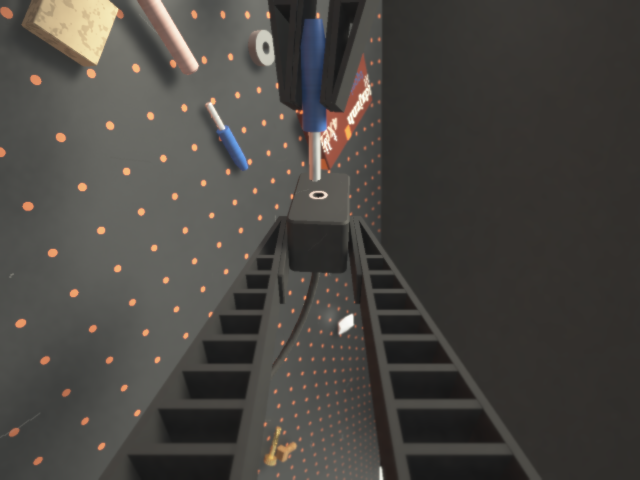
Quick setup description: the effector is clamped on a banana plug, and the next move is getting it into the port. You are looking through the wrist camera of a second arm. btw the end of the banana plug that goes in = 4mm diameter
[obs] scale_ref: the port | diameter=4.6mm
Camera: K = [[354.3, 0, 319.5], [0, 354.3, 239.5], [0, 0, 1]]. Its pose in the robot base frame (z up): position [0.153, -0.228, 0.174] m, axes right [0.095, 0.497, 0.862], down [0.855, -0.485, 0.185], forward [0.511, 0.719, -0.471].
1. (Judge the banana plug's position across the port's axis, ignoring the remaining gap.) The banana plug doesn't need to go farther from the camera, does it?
Yes, it does.
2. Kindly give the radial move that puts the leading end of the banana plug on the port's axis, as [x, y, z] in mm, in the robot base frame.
[0.0, 2.8, -0.2]
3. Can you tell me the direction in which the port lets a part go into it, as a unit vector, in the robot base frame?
[0.99, 0.00, -0.11]
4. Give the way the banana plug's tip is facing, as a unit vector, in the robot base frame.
[1.00, -0.08, -0.06]
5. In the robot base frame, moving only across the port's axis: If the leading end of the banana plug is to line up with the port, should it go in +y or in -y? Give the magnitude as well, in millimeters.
+y, 2.8 mm
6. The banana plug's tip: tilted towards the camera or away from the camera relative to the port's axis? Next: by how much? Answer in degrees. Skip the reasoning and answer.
Towards, 5°
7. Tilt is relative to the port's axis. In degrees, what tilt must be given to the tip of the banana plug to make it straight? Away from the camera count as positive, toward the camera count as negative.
+5°
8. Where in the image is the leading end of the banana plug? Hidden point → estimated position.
(314, 180)
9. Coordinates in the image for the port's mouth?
(318, 195)
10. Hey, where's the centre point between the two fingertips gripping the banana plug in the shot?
(312, 107)
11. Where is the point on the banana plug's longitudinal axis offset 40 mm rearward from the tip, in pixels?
(313, 56)
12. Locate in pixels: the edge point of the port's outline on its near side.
(318, 197)
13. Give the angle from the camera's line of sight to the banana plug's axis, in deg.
71°
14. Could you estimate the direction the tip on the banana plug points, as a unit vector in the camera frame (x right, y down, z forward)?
[0.00, 0.88, 0.48]
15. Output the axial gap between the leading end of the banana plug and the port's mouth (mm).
7.3 mm
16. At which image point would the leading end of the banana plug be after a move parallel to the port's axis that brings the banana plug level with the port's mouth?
(315, 198)
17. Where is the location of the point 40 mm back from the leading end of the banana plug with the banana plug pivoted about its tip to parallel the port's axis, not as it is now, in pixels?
(313, 57)
